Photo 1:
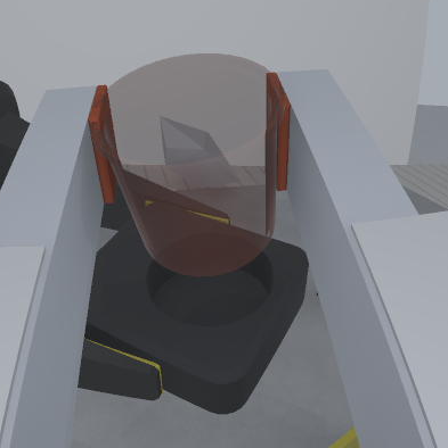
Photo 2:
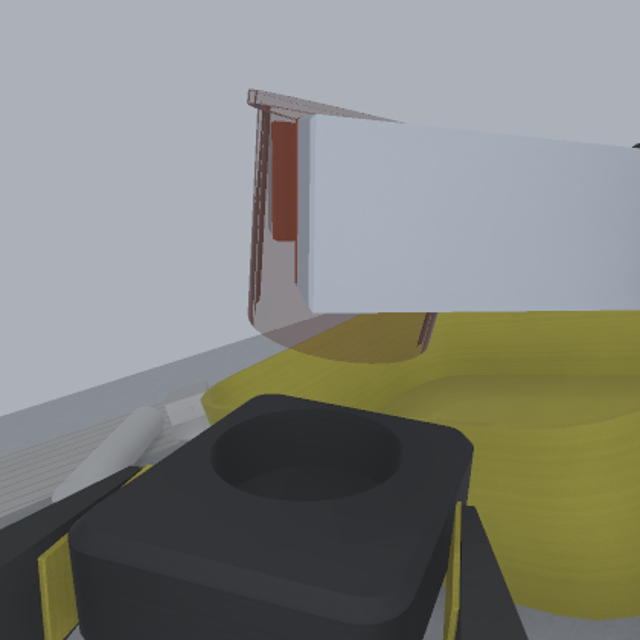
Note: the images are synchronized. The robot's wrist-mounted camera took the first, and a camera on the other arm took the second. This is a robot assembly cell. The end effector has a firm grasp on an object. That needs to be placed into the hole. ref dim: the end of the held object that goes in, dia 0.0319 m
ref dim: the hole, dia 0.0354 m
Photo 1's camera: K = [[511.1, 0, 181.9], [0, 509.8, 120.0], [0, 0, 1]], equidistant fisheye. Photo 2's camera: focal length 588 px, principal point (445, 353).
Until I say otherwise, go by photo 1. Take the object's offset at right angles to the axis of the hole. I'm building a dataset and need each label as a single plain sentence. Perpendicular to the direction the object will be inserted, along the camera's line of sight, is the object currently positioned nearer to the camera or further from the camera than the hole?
It is positioned nearer to the camera.
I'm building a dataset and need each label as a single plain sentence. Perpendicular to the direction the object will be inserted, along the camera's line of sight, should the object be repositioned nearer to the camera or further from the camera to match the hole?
It should be repositioned further from the camera.
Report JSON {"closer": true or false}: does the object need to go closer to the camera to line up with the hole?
{"closer": false}
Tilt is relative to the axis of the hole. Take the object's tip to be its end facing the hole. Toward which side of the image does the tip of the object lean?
Right
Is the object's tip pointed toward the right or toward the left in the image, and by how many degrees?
Toward the right, 5°
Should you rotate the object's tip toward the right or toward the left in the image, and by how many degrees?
Toward the left, 5°
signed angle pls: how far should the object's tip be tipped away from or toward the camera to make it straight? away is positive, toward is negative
-6°
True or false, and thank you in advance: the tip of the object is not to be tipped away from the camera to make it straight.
True
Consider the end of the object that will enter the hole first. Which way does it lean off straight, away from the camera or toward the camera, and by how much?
Away from the camera, 6°
